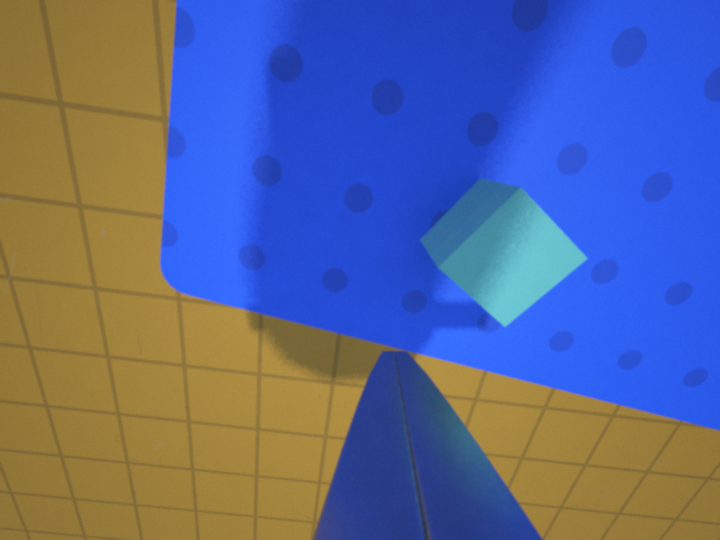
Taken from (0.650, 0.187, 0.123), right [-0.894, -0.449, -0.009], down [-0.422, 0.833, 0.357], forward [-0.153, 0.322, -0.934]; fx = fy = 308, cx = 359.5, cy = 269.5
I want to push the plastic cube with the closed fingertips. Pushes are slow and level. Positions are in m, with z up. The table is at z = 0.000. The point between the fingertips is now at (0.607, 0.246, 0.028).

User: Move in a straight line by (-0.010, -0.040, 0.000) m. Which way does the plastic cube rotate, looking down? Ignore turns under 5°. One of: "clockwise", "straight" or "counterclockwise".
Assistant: straight

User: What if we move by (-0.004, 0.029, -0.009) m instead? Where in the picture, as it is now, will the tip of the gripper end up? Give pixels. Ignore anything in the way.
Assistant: (368, 400)

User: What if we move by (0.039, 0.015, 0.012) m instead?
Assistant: (270, 372)

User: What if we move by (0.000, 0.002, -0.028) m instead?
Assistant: (385, 325)

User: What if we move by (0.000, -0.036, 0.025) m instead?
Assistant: (471, 318)

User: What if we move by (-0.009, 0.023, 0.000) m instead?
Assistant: (386, 412)

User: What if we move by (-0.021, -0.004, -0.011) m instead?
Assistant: (442, 355)
